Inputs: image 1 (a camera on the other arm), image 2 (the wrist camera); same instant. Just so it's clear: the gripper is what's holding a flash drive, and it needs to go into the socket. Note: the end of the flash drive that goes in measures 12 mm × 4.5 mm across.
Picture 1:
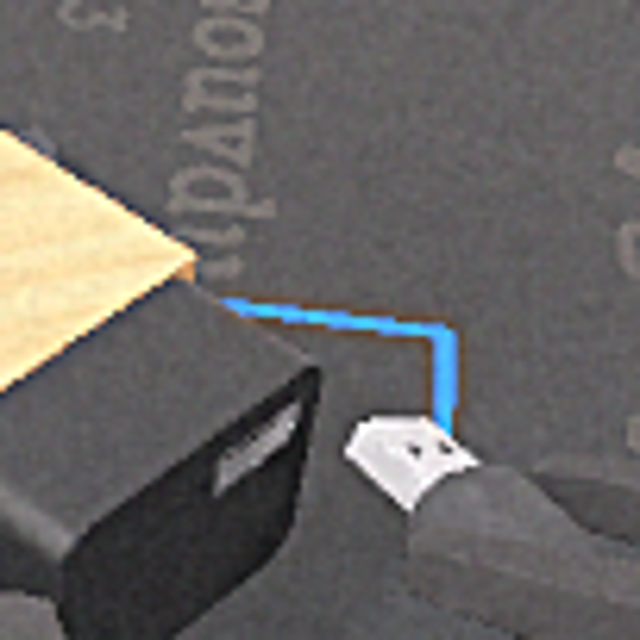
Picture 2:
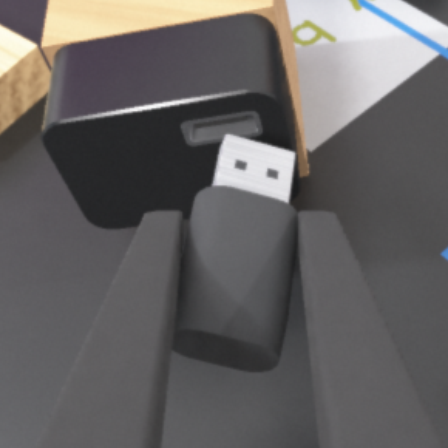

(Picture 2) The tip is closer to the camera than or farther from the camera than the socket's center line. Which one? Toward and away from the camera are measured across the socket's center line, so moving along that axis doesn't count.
closer
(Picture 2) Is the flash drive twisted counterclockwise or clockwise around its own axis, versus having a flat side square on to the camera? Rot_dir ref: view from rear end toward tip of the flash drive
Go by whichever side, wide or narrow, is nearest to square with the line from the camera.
clockwise
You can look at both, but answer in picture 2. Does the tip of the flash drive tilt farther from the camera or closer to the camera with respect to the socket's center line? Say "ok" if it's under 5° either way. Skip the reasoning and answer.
ok
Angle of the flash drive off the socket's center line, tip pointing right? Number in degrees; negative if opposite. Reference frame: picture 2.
+10.3
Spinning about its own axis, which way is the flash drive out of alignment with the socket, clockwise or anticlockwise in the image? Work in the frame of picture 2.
It's out clockwise.
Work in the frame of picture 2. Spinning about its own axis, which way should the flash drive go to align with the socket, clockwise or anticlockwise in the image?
It should go anticlockwise.
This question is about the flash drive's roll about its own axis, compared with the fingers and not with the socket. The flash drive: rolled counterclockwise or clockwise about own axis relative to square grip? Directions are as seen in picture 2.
clockwise
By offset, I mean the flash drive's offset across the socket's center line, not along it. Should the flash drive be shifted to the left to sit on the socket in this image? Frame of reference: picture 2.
Yes
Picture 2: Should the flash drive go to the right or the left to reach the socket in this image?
The left
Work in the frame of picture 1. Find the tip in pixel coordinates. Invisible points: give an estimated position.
(384, 434)
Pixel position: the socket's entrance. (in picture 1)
(255, 448)
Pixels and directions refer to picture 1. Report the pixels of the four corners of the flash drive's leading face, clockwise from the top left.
(360, 420), (426, 416), (407, 448), (341, 452)
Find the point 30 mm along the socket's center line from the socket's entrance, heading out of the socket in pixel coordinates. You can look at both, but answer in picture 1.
(469, 592)
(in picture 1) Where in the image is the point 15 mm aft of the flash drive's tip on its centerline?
(477, 517)
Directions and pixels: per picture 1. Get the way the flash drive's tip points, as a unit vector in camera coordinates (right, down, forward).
[-0.57, -0.62, 0.55]
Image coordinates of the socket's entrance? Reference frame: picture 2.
(221, 128)
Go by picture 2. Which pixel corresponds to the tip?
(257, 150)
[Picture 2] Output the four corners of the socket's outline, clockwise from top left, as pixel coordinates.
(185, 125), (253, 114), (257, 132), (191, 142)
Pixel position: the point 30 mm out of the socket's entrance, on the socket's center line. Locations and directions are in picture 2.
(225, 268)
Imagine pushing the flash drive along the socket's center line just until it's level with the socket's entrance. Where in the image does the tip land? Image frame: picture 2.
(254, 99)
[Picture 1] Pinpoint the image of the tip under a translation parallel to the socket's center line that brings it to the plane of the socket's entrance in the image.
(303, 381)
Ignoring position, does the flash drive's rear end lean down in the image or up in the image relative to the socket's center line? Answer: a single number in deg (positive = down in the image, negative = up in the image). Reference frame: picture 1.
+7.9
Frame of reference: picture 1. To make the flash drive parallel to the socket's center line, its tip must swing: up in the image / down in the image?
down
